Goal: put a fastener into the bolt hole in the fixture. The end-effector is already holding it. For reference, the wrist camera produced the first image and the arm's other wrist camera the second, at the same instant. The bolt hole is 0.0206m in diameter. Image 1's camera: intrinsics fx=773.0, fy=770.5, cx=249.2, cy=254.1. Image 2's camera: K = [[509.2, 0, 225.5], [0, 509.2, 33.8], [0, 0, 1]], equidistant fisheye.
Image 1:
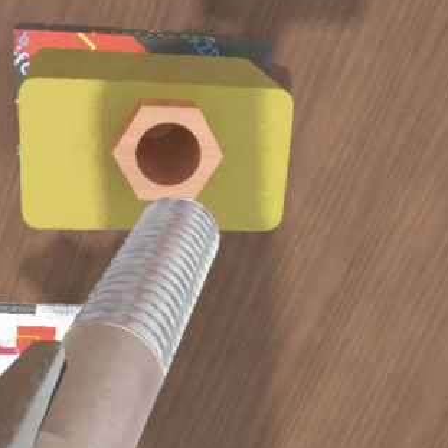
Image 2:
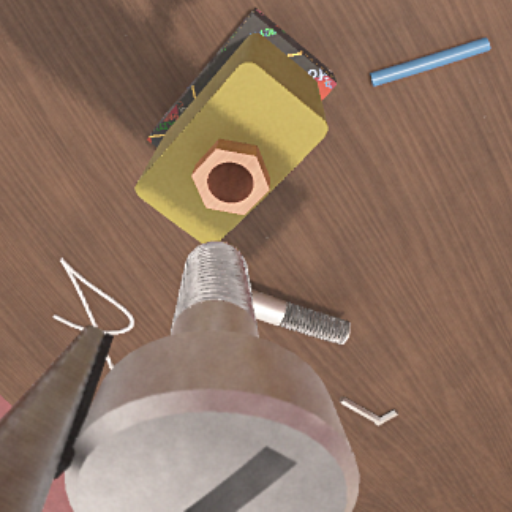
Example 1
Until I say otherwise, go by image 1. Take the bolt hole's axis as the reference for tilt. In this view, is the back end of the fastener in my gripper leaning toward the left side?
Yes
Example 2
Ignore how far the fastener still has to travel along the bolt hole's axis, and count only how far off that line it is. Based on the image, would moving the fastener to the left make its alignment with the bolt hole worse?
Yes
